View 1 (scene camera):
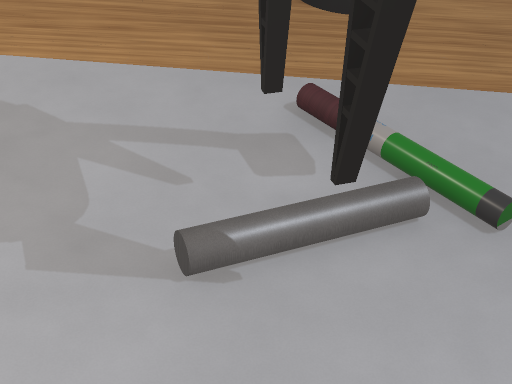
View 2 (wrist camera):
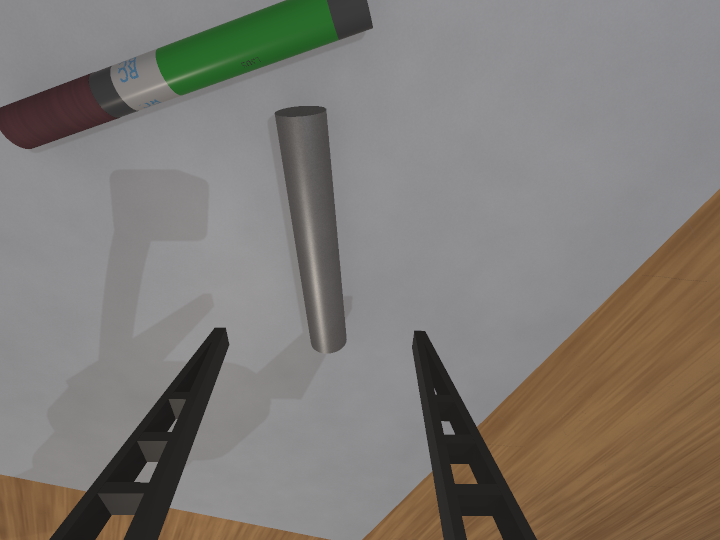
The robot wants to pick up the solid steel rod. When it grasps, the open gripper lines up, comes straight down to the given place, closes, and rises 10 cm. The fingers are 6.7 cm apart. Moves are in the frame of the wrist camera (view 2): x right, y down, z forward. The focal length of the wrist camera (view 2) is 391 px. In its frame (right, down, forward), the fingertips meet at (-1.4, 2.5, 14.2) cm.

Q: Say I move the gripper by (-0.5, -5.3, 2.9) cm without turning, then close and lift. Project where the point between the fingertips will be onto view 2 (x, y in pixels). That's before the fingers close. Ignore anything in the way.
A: (316, 205)

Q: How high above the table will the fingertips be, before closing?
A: 0.7 cm

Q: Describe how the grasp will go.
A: It's held firmly, and lifts cleanly.

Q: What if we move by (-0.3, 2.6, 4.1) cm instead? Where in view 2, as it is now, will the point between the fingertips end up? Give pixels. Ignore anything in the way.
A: (323, 379)

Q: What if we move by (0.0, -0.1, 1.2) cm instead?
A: (324, 329)

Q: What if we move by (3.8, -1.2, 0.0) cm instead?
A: (427, 303)

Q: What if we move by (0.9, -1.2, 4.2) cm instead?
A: (348, 295)

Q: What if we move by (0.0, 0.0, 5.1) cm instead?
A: (331, 319)

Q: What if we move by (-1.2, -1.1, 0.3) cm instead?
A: (289, 307)

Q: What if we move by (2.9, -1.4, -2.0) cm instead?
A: (406, 304)
